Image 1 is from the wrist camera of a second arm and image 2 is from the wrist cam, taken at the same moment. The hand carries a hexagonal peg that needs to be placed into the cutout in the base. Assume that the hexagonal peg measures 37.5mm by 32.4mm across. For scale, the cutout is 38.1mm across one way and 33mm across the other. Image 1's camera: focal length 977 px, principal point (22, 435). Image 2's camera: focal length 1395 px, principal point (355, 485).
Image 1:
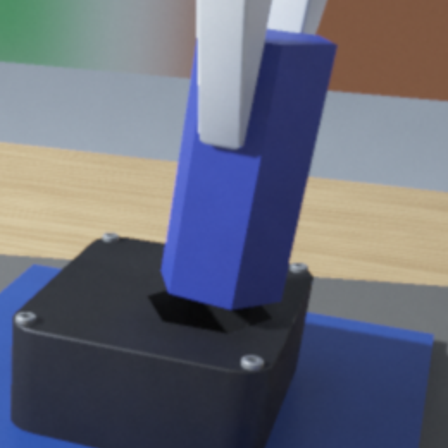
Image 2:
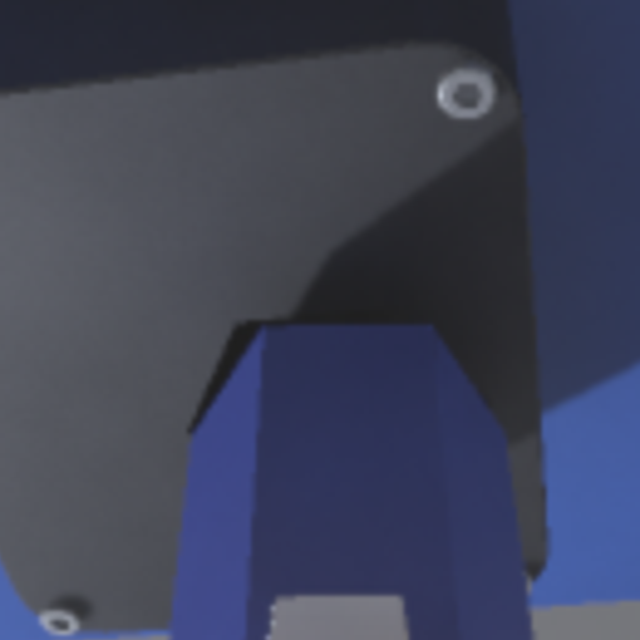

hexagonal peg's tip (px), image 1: (219, 285)
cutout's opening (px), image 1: (208, 306)
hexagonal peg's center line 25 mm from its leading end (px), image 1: (235, 202)
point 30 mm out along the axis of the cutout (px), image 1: (221, 208)
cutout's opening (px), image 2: (337, 418)
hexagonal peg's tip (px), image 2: (348, 436)
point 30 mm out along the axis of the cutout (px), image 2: (330, 605)
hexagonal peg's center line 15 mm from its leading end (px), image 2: (349, 523)
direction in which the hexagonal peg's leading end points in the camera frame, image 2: [-0.01, -0.68, 0.74]
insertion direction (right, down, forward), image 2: [0.02, -0.71, 0.70]
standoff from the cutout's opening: 6.1 mm
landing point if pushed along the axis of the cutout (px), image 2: (349, 401)
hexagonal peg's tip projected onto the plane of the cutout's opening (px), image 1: (216, 304)

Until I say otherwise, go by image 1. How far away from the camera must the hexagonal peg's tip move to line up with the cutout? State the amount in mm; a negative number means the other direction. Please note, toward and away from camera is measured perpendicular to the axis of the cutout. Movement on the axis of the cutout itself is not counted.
-2.2

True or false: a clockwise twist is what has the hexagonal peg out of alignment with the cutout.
True

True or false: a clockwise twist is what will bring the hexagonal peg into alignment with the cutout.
False

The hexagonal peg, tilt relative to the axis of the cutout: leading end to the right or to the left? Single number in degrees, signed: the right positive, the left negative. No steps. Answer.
-3

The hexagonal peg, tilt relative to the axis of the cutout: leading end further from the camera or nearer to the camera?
nearer

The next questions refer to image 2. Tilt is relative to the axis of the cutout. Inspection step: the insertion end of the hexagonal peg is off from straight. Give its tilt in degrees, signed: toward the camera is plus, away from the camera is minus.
-3°

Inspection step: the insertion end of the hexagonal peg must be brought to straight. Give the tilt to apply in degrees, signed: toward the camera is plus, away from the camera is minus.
3°
